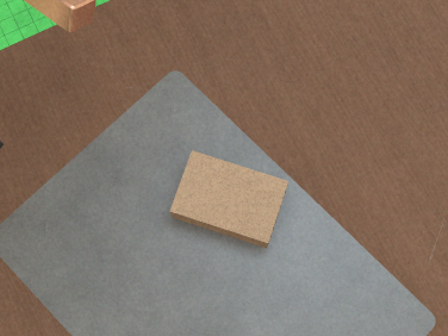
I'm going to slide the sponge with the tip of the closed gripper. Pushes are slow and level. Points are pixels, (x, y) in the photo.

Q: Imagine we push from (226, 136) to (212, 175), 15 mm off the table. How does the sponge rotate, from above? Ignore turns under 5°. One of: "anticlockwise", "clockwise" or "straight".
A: anticlockwise
